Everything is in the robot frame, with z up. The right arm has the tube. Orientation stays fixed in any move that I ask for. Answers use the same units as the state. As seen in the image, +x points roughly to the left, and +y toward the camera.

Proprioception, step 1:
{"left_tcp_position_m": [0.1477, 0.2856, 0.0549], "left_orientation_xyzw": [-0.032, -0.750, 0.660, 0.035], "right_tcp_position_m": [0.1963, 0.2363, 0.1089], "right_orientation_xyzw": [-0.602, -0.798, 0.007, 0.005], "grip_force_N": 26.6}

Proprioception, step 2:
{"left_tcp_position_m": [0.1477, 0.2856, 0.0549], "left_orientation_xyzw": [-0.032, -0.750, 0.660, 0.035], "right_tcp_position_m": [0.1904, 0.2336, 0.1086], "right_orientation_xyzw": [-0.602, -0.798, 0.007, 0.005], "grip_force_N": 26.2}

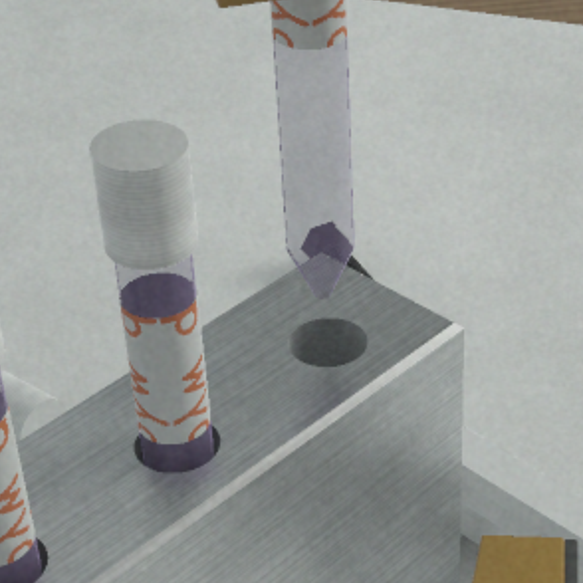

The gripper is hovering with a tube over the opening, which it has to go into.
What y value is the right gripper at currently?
0.2336 m

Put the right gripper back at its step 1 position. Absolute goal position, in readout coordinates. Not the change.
[0.1963, 0.2363, 0.1089]

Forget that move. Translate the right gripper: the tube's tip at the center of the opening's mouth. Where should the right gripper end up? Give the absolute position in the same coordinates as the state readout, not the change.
[0.1900, 0.2343, 0.1013]
